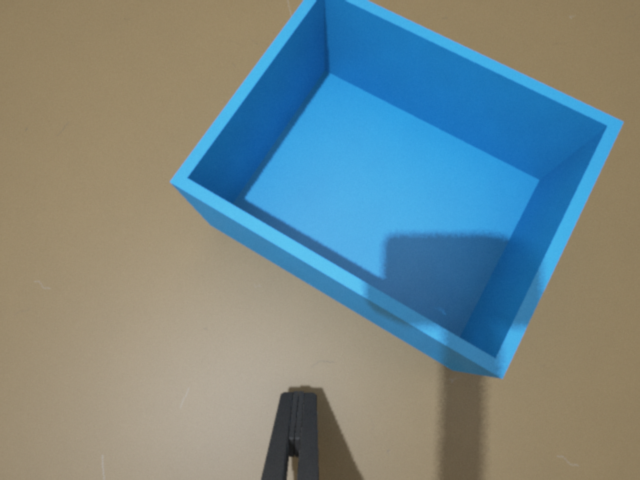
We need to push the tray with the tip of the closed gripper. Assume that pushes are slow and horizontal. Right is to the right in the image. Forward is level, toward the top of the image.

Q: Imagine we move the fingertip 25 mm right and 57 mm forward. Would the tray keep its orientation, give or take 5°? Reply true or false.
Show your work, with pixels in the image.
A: The push goes from (299, 399) to (361, 251).
In the image, it goes mostly up.
The center of mass is at (386, 186). Projected to the push's height, it's at (382, 198).
The push's line passes through the center of mass.
Pushing up, through the center of mass, slides it with almost no turn.
Answer: true
